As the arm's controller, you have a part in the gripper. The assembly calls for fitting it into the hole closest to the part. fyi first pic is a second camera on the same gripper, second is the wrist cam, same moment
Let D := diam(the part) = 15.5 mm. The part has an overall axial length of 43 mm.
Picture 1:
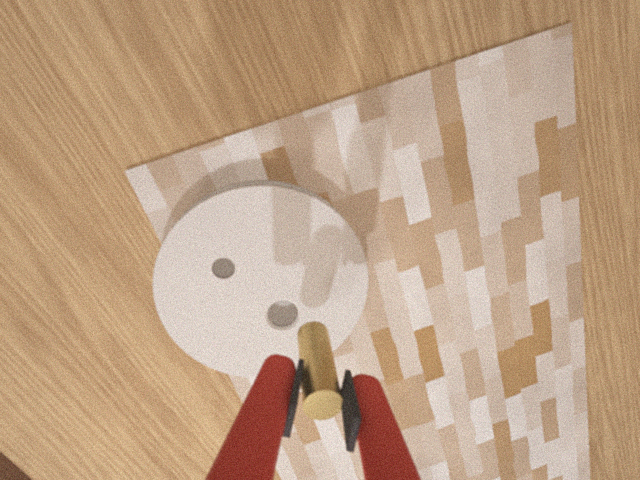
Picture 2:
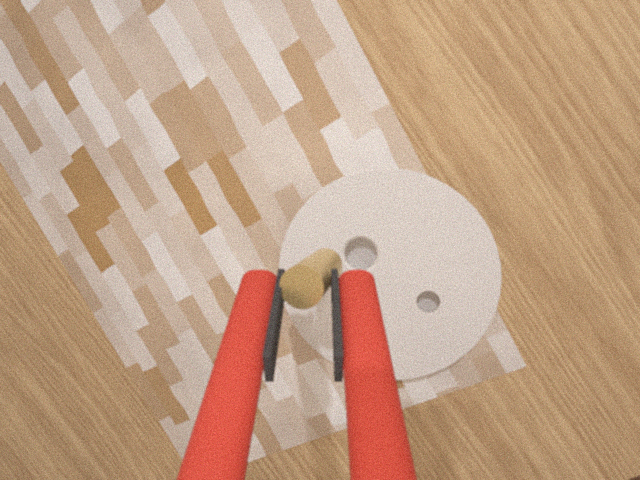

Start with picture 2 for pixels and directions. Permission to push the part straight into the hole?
No. Swing the part's back end 5° toward the bottom of the picture, pivoting on its tip. Move the part 13.4 mm right and 1.4 mm toward the top of the picture. Then guide it straight in.
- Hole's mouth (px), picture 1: (283, 314)
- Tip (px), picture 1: (312, 334)
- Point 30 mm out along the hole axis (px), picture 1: (286, 349)
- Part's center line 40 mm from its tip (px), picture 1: (322, 398)
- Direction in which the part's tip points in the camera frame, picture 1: [-0.11, -0.41, 0.91]
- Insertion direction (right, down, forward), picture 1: [-0.15, -0.34, 0.93]
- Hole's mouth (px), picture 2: (360, 254)
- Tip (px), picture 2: (325, 265)
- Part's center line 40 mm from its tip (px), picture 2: (303, 285)
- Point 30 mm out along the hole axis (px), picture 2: (351, 271)
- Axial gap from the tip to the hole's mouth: 17.9 mm
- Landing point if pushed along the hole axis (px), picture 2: (333, 255)
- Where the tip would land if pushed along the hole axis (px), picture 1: (308, 315)
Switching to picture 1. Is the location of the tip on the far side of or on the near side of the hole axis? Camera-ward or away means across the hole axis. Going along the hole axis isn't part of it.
Far side
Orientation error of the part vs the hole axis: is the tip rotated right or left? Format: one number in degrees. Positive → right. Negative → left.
3
